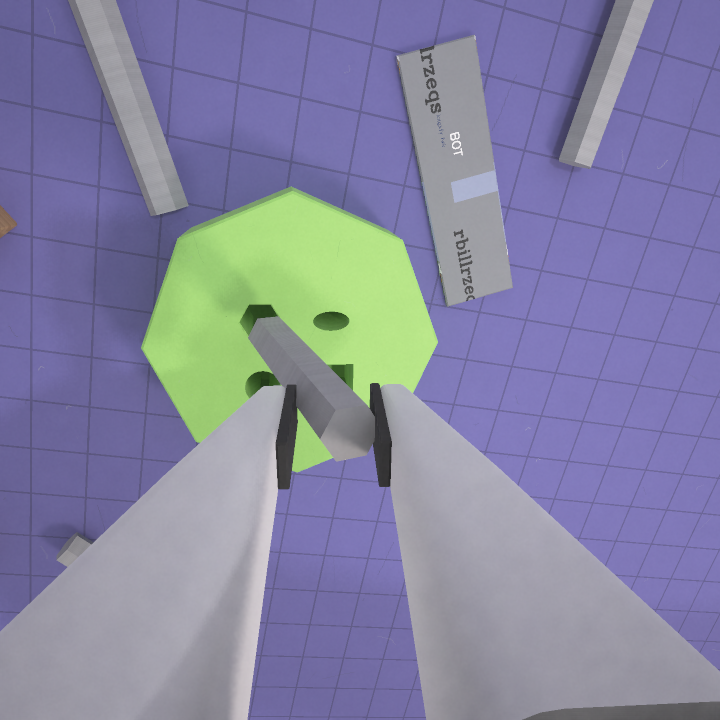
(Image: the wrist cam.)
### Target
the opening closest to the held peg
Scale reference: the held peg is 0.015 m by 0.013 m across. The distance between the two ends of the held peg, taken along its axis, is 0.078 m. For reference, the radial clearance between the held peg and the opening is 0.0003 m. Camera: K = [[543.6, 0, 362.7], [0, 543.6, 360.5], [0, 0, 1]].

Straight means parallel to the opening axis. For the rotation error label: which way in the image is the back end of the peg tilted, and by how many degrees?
Right, 15°

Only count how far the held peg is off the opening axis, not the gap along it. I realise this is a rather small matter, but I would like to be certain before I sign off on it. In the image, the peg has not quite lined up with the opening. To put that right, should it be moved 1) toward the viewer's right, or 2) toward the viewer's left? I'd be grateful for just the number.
2

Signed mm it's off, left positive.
-3.5 mm
